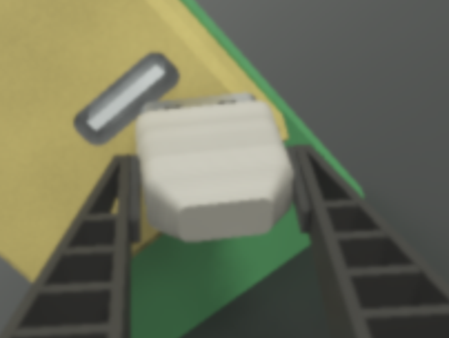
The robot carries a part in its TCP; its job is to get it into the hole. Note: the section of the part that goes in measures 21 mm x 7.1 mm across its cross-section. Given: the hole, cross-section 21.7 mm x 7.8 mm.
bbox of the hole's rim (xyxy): [67, 45, 186, 151]
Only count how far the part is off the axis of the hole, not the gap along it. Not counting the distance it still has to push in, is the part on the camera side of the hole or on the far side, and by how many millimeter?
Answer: On the far side, 2 mm.
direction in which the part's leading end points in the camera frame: [-0.12, -0.65, 0.75]
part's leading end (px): [198, 113]
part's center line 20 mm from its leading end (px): [215, 179]
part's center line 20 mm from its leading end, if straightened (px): [204, 165]
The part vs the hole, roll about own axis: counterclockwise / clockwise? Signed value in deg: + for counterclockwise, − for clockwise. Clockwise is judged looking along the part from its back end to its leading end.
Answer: -38.4
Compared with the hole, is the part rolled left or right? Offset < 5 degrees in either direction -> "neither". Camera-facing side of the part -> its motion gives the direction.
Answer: right
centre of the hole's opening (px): [125, 100]
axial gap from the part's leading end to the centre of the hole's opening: 1 mm
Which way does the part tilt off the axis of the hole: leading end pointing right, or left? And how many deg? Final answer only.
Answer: 5.3 degrees left
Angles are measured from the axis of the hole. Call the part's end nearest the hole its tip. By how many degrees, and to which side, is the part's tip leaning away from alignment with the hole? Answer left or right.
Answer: 5.3 degrees, left
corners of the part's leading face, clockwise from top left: [139, 102], [256, 90], [256, 124], [141, 135]
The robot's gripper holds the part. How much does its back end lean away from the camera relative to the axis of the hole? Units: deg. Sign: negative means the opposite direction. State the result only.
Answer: 8.3
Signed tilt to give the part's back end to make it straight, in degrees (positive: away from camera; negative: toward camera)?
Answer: -8.3°
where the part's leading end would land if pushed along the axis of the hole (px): [198, 110]
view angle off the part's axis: 33.6 degrees
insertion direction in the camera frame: [-0.03, -0.53, 0.84]
